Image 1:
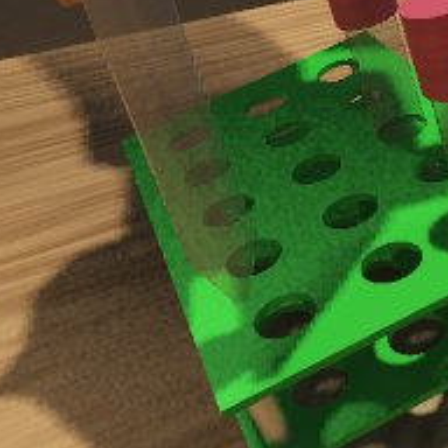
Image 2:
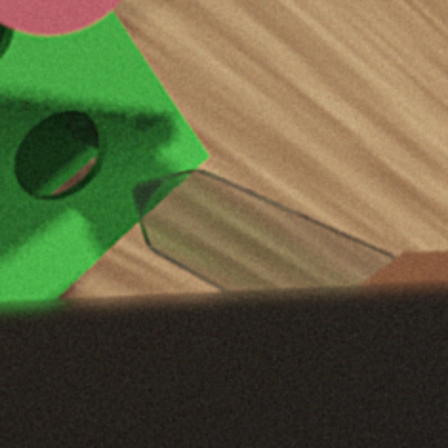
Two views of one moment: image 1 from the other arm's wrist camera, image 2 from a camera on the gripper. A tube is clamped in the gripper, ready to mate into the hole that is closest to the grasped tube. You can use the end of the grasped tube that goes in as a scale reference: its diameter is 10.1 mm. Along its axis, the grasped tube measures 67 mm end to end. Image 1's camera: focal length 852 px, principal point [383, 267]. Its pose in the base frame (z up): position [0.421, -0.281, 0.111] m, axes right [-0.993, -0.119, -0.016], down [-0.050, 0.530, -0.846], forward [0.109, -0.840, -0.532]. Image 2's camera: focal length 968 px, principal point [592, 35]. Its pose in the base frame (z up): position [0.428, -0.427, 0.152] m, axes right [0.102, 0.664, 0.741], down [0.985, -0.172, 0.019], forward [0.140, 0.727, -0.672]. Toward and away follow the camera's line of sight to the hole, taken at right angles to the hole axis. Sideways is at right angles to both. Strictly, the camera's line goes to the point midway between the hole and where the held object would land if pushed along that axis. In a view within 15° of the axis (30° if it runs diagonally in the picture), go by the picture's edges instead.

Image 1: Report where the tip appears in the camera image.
[241, 298]
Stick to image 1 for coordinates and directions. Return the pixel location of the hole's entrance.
[284, 315]
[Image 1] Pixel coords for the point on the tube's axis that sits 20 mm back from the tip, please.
[198, 185]
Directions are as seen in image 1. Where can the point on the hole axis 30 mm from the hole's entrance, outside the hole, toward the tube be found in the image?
[209, 158]
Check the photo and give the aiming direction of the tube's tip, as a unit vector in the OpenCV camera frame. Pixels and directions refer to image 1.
[0.20, 0.80, 0.57]
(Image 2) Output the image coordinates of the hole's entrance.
[62, 155]
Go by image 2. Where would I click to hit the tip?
[142, 191]
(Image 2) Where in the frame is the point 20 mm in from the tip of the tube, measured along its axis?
[246, 244]
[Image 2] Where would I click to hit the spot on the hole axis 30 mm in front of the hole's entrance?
[230, 247]
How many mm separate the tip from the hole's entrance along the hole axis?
8.3 mm
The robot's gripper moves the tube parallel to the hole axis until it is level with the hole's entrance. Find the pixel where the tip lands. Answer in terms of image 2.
[100, 169]
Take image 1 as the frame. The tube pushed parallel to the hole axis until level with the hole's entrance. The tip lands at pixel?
[261, 337]
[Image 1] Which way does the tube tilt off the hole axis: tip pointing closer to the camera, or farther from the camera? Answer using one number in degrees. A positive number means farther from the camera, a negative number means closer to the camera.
-1
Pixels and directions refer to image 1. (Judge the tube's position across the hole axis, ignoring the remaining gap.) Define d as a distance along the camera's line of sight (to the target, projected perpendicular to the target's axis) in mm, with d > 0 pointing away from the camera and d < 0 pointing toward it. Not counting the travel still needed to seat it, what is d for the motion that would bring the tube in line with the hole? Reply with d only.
2.3
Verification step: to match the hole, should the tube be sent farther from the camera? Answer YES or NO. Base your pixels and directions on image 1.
YES
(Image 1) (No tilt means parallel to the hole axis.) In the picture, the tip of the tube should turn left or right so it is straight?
right
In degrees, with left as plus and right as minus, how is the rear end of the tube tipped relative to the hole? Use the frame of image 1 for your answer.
-5°
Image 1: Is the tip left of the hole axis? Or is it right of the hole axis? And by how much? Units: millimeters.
4.9 mm left
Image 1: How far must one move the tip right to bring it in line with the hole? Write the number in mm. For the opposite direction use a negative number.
4.9
